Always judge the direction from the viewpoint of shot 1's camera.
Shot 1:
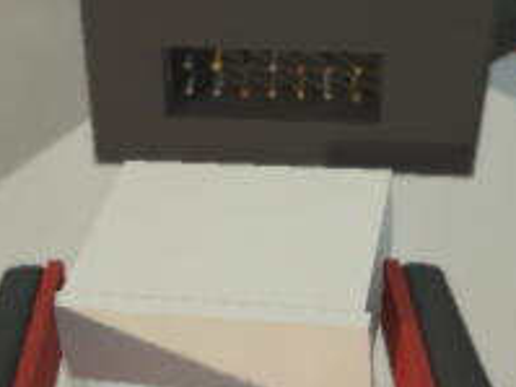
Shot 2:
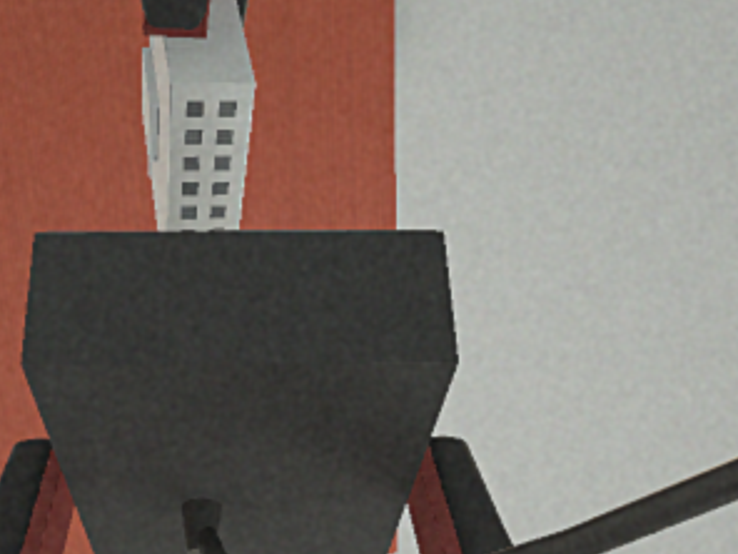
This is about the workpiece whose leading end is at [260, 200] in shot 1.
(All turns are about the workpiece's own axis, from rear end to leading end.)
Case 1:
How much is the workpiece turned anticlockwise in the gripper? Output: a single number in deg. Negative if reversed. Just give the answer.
7
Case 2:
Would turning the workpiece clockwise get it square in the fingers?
yes
